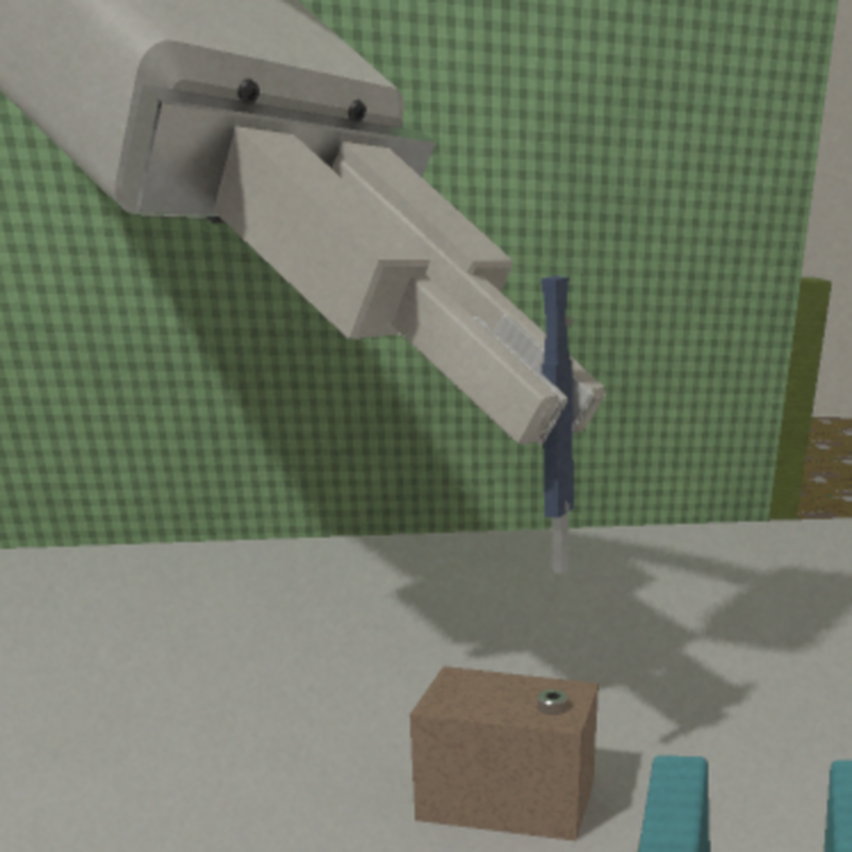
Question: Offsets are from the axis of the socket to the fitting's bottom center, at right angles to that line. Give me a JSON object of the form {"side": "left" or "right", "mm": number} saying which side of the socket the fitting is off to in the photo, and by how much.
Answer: {"side": "right", "mm": 1.0}
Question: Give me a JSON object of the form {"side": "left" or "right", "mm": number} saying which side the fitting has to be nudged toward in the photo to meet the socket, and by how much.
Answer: {"side": "left", "mm": 1.0}
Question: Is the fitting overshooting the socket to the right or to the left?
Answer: right
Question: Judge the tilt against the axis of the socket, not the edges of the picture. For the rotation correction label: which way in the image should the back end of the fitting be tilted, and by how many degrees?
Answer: Right, 3°
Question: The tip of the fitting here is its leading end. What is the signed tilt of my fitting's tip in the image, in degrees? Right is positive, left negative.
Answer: 3°
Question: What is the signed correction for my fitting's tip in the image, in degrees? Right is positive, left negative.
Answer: -3°
